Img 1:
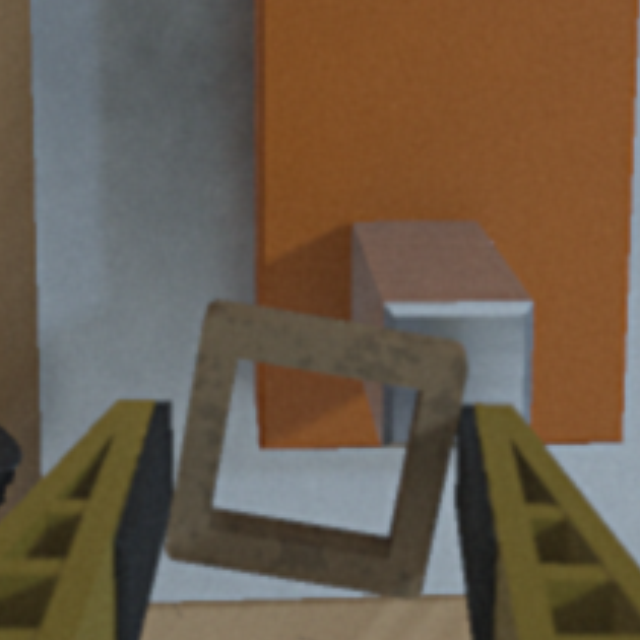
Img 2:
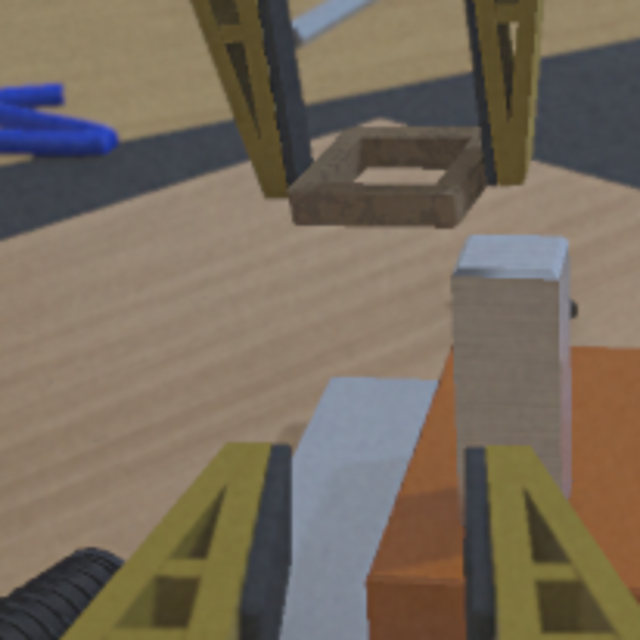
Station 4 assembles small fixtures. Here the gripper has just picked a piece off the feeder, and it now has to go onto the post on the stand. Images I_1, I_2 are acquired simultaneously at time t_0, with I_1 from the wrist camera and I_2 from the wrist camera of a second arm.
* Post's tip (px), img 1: (458, 378)
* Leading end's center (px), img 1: (315, 439)
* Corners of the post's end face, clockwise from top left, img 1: (394, 316), (525, 314), (521, 439), (393, 441)
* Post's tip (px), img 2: (510, 251)
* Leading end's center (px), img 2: (401, 192)
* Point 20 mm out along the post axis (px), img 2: (507, 91)
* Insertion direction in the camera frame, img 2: [0.03, 0.94, 0.33]
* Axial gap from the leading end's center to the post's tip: 8.1 mm
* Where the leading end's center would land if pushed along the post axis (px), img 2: (404, 256)
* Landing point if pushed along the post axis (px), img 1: (310, 408)
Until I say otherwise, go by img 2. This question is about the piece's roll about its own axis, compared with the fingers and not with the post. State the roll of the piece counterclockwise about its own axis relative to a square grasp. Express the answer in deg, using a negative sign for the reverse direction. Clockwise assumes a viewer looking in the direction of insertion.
-10
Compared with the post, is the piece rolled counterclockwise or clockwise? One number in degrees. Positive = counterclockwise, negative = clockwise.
-10
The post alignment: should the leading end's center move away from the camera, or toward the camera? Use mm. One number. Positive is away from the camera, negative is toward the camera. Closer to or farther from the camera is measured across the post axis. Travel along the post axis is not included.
+0.4
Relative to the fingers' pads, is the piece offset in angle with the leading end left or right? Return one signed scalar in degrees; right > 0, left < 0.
0
